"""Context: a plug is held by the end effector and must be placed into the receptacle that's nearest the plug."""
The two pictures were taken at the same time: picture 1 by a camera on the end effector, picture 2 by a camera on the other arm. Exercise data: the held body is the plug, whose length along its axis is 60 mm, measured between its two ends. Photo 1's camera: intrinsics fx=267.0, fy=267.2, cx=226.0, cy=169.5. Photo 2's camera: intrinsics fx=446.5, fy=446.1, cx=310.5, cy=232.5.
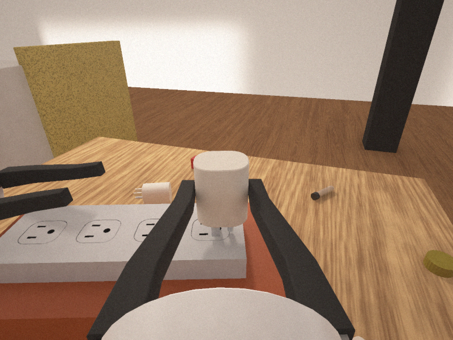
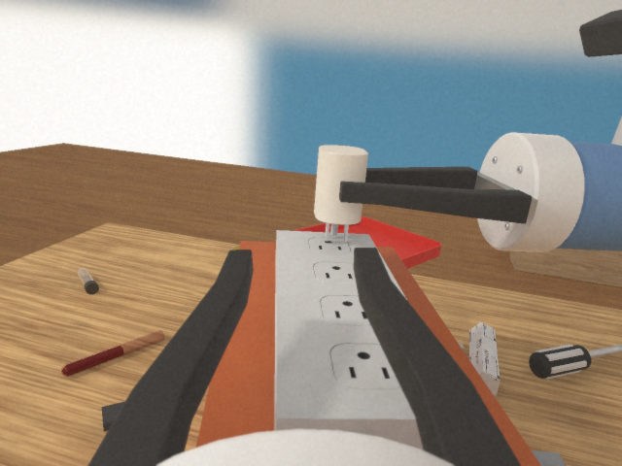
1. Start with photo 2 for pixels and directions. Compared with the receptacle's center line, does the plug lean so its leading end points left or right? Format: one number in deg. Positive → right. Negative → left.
0
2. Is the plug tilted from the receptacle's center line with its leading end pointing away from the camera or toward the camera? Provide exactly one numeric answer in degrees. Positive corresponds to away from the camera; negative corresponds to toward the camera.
0
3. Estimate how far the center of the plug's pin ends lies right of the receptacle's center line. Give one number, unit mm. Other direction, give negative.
3
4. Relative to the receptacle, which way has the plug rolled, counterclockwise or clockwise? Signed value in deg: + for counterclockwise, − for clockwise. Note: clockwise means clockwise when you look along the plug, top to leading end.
0
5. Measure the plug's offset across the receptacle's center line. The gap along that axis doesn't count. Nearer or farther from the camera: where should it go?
nearer
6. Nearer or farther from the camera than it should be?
farther
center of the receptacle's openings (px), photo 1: [210, 228]
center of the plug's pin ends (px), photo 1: [222, 230]
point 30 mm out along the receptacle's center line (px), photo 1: [209, 196]
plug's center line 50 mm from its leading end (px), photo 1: [221, 173]
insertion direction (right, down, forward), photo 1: [0.01, 0.88, 0.47]
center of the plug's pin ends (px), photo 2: [334, 237]
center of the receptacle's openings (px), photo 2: [329, 245]
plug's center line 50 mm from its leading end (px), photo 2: [341, 165]
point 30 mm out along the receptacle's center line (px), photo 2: [333, 201]
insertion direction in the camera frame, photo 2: [-0.07, 0.94, 0.33]
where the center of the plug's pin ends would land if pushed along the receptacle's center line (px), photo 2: [334, 240]
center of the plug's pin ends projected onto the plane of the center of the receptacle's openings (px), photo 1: [222, 232]
